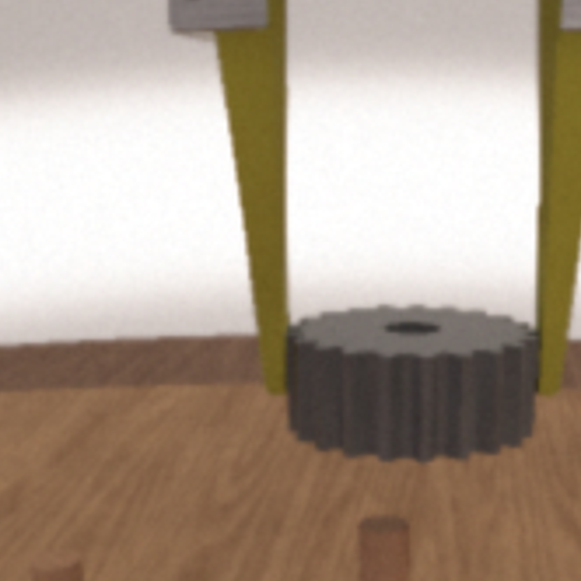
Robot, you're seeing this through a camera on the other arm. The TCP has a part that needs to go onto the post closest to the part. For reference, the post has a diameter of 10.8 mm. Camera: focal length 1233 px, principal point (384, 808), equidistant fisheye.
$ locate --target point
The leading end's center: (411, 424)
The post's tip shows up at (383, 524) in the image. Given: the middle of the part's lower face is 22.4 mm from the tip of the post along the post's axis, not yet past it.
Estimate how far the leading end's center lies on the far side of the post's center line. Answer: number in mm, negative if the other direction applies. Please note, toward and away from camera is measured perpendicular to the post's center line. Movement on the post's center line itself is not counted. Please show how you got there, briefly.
Leading end at (411, 424), post at (383, 524)
Gap along the axis ≈ 22.4 mm
Pushed straight on, it lands at (410, 526)
Its miss has a component of 2.5 px closer to the camera
Scale that way ≈ 1.65 px/mm
Offset = 2.5 / 1.65 = 1.5 mm
So: -1.5

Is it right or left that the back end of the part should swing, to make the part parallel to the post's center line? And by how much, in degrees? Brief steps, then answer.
Leading end at (411, 424)
20 mm back along its center line: (412, 329)
If it were straight, that would be at (411, 329)
The difference has a component of 0.4 px right
At about 5.06 px/mm, that's 0.4 / 5.06 = 0.1 mm
Its back end leans asin(0.1 / 20) = 0° that way
So: 0°

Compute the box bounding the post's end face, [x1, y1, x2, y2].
[357, 515, 408, 533]

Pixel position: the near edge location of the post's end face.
(383, 533)

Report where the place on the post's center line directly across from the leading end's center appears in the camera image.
(383, 422)
